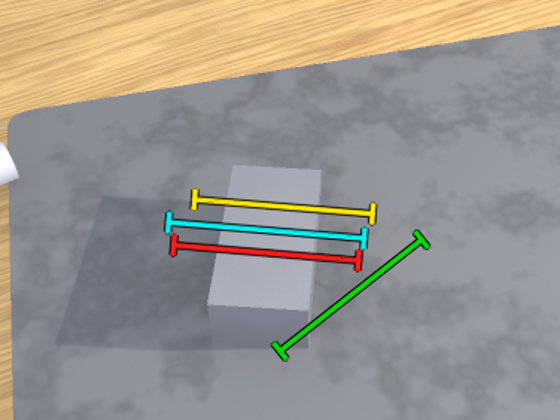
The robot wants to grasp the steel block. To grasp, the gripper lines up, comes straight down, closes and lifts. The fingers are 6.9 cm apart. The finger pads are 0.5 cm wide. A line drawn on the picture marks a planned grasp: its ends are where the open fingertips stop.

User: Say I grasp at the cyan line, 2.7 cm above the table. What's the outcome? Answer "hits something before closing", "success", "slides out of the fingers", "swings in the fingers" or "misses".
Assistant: misses
